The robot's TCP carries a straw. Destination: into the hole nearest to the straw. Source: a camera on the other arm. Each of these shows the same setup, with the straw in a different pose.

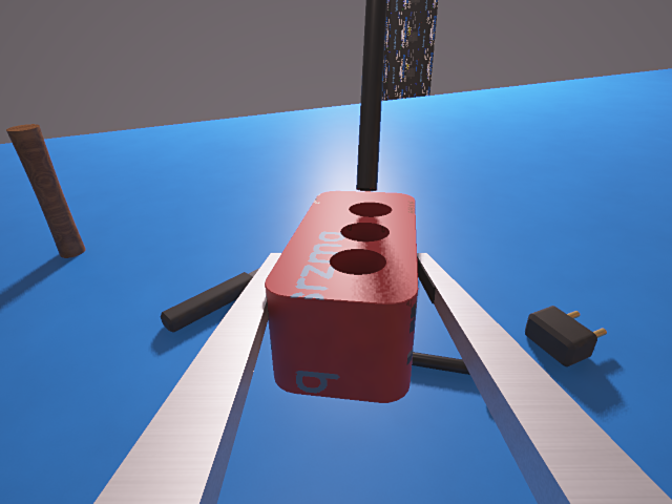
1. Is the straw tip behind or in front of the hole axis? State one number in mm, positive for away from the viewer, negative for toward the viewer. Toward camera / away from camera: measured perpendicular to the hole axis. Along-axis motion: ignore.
+1
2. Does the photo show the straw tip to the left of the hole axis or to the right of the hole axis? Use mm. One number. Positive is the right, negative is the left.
-2
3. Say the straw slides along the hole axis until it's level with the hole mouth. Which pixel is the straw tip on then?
[366, 208]

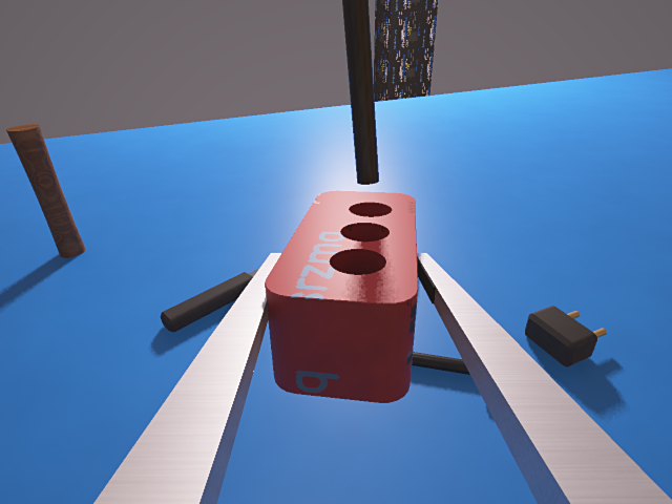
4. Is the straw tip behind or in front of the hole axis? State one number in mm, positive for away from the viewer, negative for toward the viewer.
-4
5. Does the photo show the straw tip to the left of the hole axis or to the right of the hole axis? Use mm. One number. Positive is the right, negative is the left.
-1
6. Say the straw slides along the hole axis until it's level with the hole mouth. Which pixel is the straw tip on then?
[367, 212]

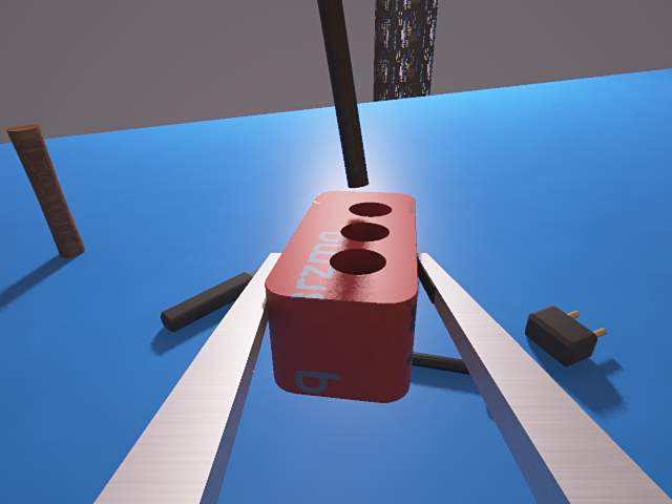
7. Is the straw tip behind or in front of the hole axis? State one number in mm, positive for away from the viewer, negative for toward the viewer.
+1
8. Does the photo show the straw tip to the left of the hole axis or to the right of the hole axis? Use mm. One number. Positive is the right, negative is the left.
-5
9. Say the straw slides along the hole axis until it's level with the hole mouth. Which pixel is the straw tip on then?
[358, 207]

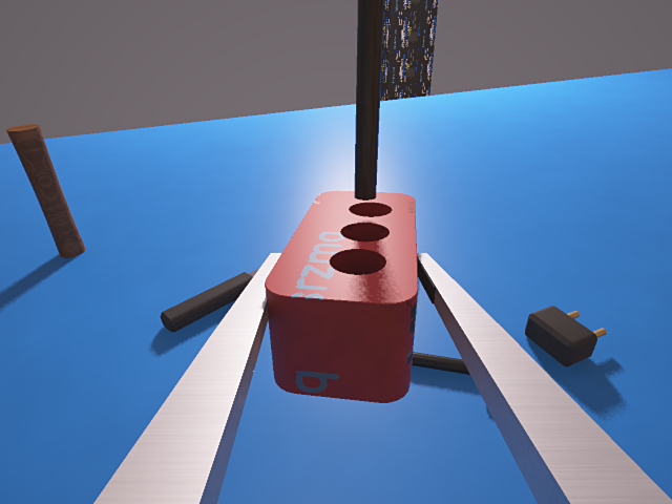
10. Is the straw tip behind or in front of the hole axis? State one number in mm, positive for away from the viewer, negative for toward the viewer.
-5
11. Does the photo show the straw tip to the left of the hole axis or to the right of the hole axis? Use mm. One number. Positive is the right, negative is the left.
-2
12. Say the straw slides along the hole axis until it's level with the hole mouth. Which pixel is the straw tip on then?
[364, 213]

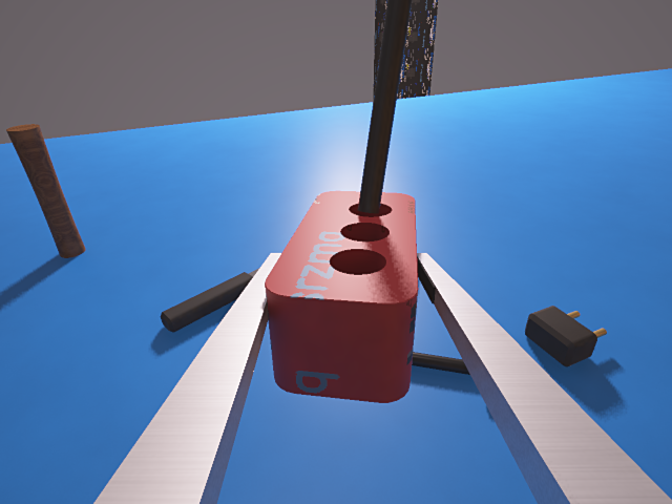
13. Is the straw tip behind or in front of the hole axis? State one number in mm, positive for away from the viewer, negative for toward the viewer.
-6
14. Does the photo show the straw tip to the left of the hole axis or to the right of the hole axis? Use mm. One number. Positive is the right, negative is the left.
-1
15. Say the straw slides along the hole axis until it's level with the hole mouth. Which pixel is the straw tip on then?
[368, 214]

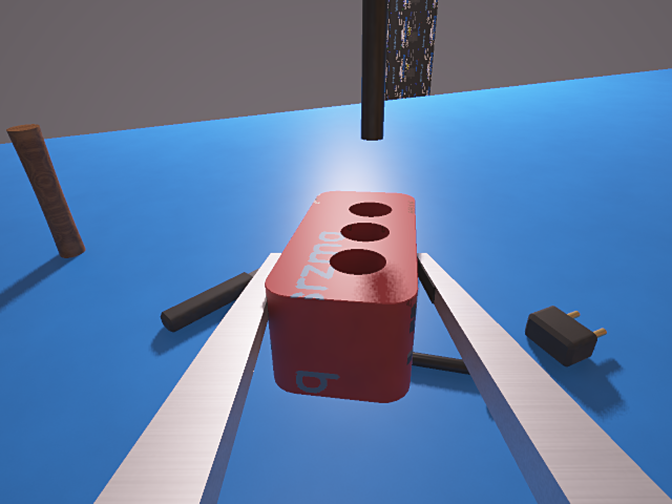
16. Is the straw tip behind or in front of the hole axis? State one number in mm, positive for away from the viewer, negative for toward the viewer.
0
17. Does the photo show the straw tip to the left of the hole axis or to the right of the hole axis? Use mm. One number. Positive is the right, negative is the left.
0
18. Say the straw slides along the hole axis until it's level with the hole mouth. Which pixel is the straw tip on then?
[370, 209]

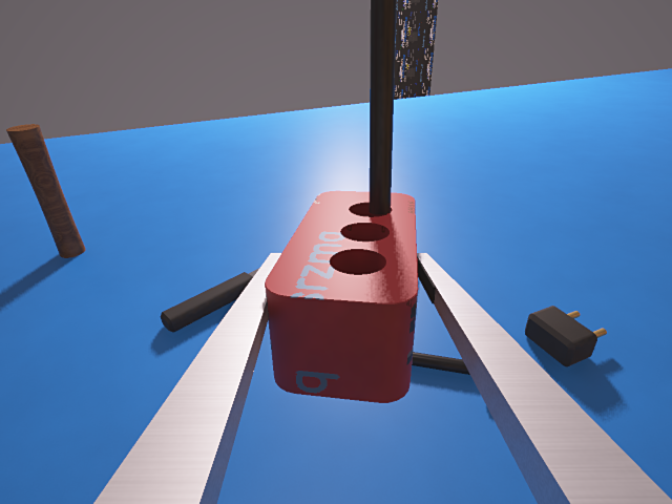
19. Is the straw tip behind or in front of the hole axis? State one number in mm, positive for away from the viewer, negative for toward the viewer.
-4
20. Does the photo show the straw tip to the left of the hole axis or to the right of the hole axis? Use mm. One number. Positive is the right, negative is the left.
+4
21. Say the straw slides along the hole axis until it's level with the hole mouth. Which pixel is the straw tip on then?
[379, 212]

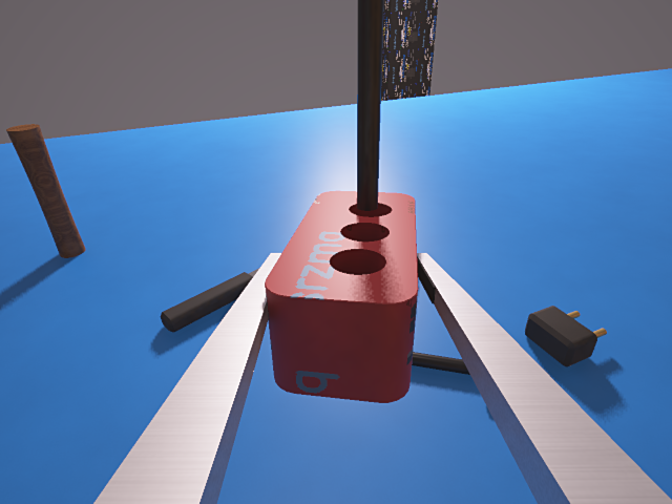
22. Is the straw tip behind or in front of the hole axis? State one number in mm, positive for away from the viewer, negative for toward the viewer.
-1
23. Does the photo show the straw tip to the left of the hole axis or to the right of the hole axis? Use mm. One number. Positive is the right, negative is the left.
-1
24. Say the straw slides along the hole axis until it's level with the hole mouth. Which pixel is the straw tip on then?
[367, 210]
